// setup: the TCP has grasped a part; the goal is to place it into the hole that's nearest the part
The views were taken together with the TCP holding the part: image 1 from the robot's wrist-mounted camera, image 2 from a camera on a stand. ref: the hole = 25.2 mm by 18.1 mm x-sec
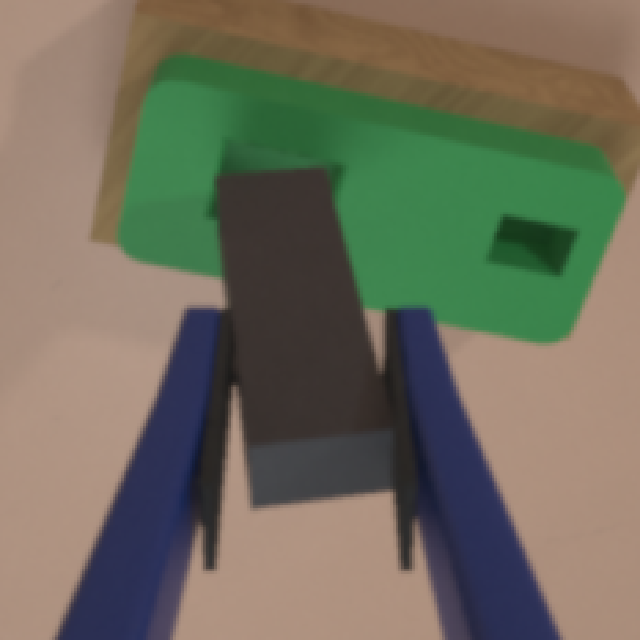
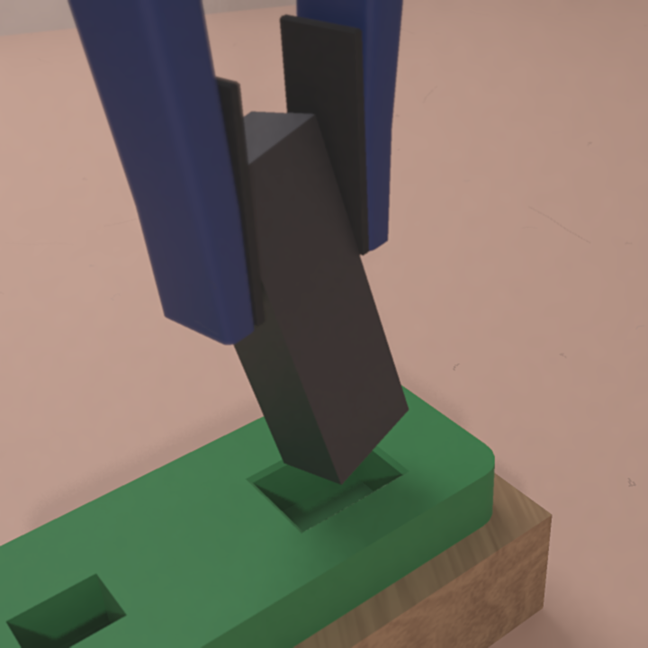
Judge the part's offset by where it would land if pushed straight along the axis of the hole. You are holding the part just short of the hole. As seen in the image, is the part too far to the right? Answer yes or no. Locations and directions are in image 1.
No
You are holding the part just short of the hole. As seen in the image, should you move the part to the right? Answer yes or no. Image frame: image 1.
Yes
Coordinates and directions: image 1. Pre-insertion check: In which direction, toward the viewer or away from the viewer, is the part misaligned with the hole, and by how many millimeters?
Toward the viewer, 5.4 mm
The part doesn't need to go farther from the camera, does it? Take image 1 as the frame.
Yes, it does.
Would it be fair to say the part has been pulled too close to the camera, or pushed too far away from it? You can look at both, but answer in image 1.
pulled
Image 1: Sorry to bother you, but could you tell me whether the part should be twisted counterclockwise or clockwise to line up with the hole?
Clockwise
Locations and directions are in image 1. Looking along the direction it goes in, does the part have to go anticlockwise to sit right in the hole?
No
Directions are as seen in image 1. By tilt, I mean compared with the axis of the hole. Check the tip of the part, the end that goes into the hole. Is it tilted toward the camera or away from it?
Toward the camera
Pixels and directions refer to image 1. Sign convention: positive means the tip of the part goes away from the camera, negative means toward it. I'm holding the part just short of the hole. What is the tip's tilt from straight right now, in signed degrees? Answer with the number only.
-9
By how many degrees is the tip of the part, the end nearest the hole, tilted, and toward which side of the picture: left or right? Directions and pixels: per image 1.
10° to the left
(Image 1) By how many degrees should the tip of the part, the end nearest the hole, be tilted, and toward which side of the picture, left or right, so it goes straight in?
10° to the right
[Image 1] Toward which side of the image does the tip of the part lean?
Left
